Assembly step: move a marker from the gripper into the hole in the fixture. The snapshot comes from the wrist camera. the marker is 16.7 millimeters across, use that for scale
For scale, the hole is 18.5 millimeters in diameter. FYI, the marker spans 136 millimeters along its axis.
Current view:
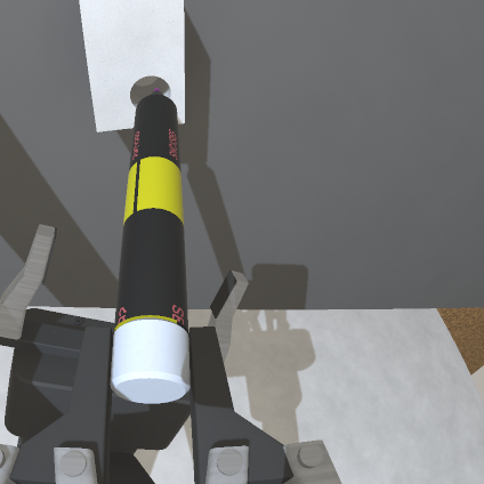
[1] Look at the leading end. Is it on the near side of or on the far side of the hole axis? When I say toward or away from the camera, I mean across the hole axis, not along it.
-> near side
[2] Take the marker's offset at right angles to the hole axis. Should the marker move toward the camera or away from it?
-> away
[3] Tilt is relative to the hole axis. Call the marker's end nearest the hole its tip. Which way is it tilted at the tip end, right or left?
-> right
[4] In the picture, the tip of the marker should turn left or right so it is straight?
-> left
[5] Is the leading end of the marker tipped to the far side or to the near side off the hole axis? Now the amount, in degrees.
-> near side, 1°
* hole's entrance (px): (150, 94)
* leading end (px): (156, 90)
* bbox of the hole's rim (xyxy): [130, 75, 170, 112]
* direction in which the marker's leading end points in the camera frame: [0.01, -0.80, 0.60]
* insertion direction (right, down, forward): [-0.12, -0.76, 0.63]
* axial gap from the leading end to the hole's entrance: 0.3 mm
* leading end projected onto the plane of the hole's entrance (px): (156, 89)
